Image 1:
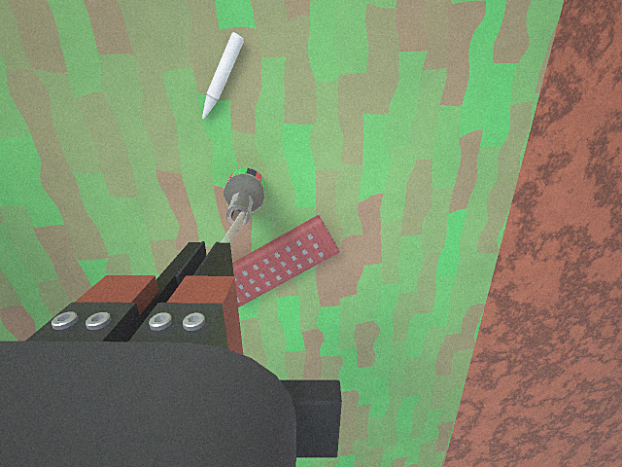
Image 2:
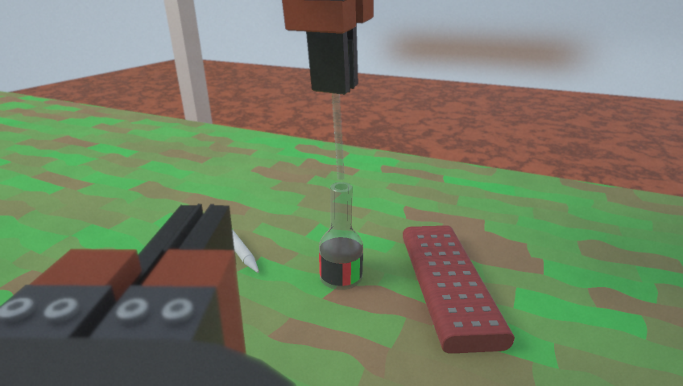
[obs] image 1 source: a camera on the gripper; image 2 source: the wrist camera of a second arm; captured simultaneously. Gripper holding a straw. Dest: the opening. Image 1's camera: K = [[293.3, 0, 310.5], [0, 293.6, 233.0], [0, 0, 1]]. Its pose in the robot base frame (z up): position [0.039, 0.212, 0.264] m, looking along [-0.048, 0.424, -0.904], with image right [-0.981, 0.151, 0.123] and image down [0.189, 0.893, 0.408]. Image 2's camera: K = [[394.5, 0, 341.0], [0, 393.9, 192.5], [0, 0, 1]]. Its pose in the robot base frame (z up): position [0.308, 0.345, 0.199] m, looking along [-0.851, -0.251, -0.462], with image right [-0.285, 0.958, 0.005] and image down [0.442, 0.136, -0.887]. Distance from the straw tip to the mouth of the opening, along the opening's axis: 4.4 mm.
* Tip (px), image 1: (243, 215)
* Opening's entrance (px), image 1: (238, 216)
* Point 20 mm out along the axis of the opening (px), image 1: (234, 227)
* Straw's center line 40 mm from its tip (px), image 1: (227, 241)
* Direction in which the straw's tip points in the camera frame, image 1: [0.00, -0.41, 0.91]
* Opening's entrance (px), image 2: (341, 186)
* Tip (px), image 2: (341, 178)
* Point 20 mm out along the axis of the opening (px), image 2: (341, 159)
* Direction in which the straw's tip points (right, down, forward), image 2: [0.05, 0.83, 0.55]
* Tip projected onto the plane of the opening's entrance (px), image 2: (340, 183)
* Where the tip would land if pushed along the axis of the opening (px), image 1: (243, 212)
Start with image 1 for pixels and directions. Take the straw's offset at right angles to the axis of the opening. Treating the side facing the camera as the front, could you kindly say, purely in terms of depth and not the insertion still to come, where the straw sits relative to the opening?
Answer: In front of it
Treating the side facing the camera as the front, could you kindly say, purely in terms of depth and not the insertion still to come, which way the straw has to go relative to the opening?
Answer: Toward the back
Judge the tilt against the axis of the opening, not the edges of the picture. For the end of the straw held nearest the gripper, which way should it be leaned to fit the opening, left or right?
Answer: right
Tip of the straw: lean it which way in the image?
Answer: Left
